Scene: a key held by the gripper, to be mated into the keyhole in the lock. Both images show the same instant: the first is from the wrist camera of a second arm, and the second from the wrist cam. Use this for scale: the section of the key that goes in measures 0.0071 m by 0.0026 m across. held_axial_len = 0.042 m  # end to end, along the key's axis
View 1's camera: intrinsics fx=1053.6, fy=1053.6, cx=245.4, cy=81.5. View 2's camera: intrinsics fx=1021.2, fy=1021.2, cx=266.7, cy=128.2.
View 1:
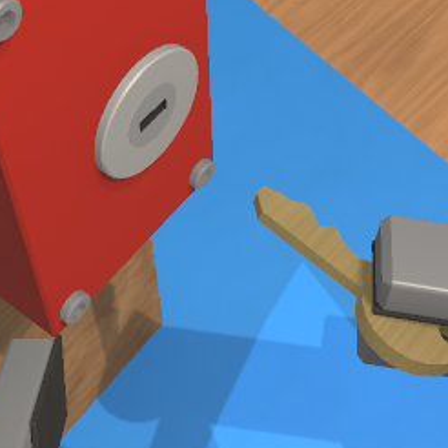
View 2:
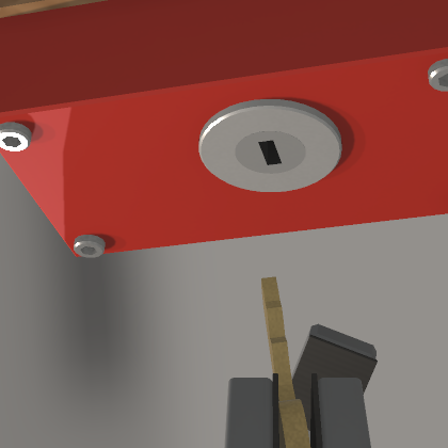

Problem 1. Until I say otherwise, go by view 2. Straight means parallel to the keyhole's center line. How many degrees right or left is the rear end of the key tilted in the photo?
8° right.

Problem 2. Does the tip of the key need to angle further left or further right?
Further right

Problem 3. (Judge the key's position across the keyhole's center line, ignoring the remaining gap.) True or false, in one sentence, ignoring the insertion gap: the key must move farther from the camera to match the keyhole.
False, it must not move farther from the camera.

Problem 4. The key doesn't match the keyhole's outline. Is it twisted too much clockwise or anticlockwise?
clockwise
